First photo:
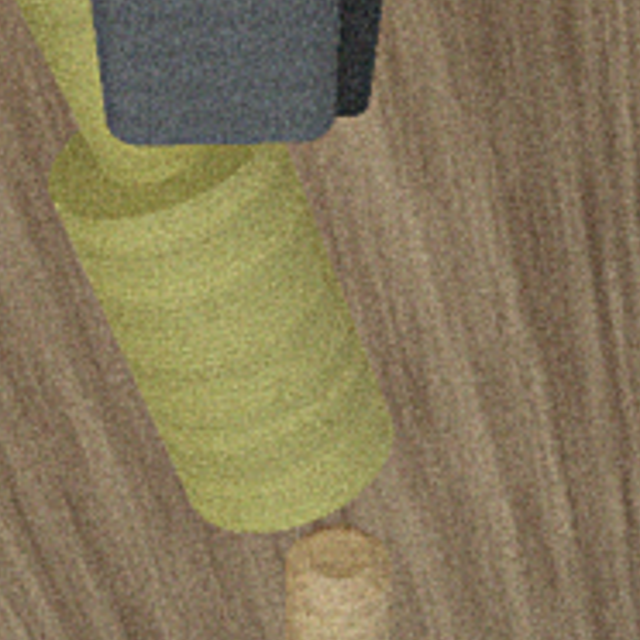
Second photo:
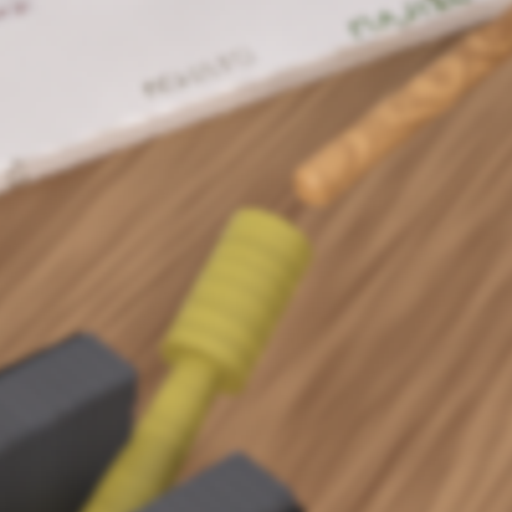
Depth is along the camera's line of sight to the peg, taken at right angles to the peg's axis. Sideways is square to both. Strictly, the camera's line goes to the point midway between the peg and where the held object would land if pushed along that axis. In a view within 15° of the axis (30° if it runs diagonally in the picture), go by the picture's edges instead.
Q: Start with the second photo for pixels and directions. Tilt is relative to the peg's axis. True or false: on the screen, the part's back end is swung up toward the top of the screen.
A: False
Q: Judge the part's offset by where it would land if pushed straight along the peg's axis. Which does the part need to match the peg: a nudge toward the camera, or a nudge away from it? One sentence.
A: It needs a nudge away from the camera.
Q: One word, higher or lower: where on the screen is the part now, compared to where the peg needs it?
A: lower
